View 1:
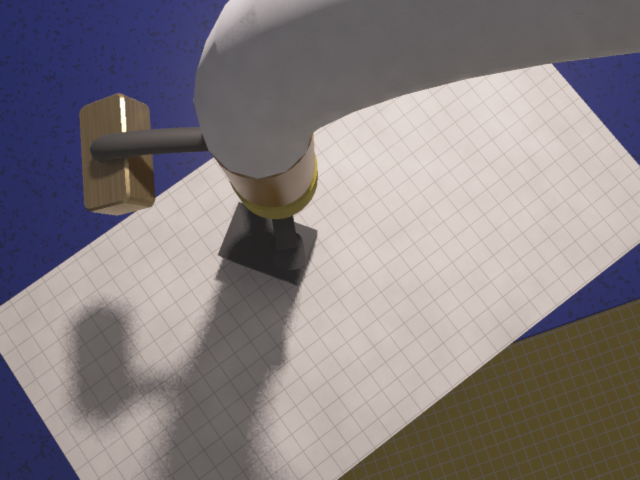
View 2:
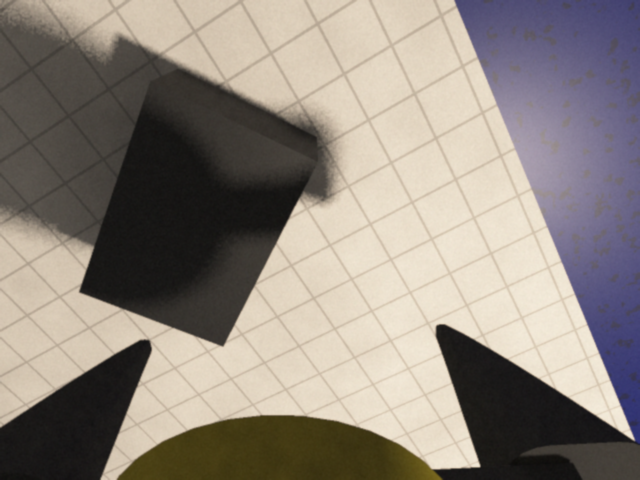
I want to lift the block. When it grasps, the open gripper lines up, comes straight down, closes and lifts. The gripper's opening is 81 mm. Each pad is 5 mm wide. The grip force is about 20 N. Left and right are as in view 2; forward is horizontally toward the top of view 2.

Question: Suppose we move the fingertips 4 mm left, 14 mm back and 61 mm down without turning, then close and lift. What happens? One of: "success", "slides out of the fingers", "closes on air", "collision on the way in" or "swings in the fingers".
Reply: collision on the way in

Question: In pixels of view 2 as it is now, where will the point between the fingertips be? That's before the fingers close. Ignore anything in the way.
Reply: (288, 274)

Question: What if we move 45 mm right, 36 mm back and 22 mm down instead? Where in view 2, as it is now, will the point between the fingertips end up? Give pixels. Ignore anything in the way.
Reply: (423, 380)

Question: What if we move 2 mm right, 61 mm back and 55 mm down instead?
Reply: (304, 375)

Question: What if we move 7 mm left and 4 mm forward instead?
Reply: (269, 327)

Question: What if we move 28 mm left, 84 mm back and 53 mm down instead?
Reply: (240, 417)

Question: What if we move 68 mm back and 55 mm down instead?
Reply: (300, 386)

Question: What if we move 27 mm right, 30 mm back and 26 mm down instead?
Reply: (373, 361)
